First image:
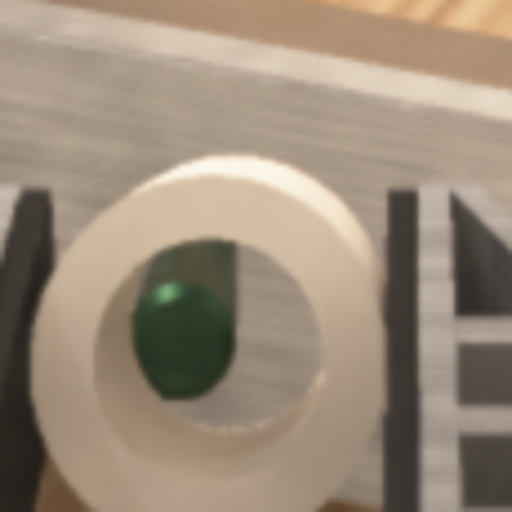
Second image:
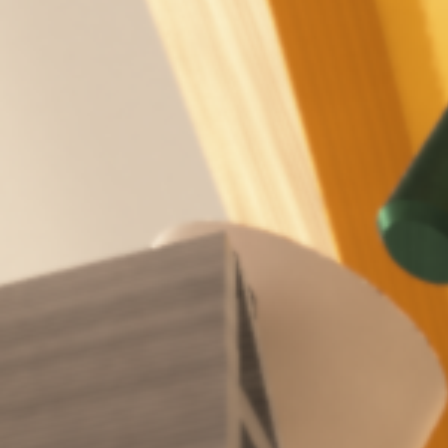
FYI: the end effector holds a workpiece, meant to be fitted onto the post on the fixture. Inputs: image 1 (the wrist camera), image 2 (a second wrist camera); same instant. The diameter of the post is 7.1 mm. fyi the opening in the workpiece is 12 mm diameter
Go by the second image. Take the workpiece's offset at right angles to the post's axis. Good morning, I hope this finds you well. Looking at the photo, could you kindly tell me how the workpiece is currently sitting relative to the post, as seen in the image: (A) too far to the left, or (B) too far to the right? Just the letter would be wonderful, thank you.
A

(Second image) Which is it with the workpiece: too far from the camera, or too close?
Too close to the camera, 1.5 mm.

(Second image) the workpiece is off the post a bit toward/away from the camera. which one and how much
toward, 1.5 mm

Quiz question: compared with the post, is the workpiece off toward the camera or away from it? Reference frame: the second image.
Toward it

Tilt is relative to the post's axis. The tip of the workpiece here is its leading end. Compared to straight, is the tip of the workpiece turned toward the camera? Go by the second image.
Yes

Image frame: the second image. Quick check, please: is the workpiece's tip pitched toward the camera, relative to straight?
Yes

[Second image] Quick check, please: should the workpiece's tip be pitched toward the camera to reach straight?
No

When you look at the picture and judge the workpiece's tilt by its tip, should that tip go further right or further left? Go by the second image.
The tip should go further right.
